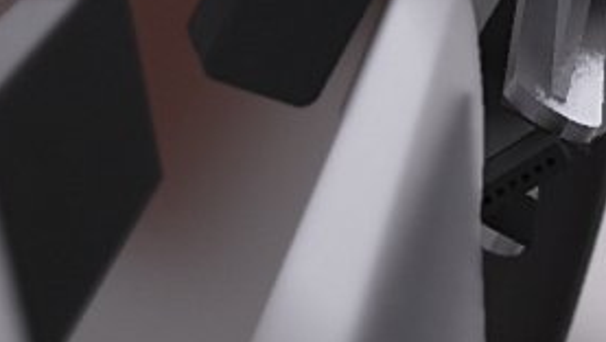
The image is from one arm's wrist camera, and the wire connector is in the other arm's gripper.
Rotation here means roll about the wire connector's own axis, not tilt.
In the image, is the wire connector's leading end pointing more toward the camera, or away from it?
toward
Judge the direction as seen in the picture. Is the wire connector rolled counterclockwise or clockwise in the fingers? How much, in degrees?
27.9 degrees clockwise
